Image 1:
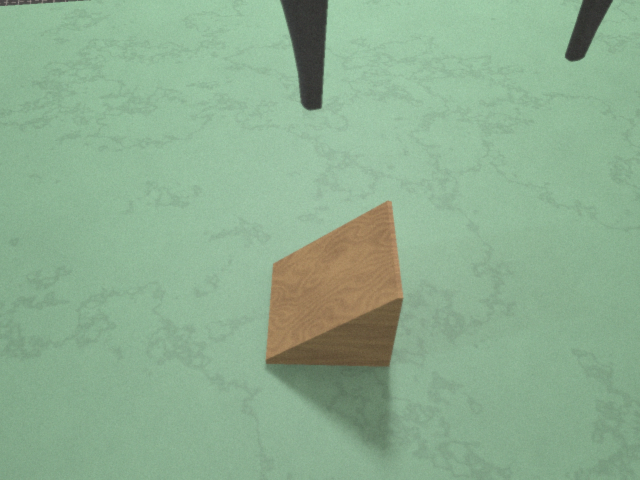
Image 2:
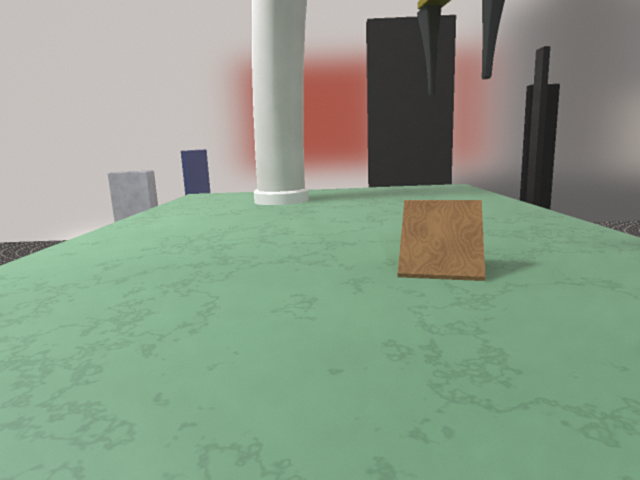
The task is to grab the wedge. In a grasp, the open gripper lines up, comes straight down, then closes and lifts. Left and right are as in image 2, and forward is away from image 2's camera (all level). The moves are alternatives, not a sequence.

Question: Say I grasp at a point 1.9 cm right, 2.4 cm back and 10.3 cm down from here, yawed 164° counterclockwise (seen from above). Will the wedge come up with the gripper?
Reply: No

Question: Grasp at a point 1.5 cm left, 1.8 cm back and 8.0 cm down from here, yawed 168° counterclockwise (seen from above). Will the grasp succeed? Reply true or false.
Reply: false

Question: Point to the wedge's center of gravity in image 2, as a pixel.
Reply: (441, 244)

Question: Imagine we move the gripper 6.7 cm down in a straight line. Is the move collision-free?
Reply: Yes.
